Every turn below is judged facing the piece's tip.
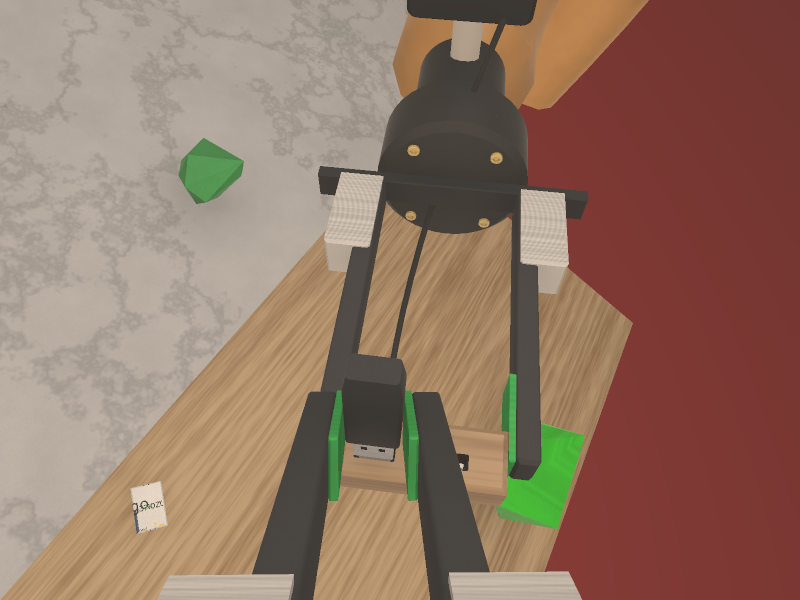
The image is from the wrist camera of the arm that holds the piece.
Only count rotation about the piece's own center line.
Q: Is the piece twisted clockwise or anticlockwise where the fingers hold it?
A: Anticlockwise

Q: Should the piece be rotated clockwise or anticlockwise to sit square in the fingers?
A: Clockwise
